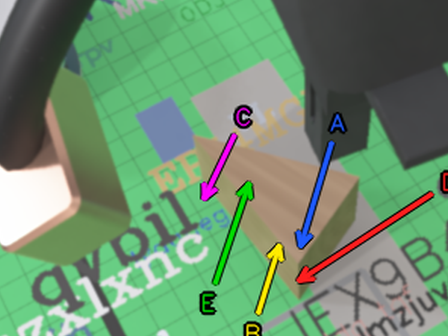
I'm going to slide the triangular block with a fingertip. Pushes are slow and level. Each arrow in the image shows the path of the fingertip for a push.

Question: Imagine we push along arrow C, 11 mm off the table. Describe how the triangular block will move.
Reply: It slides, and turns counterclockwise by about 30° (seen from above).
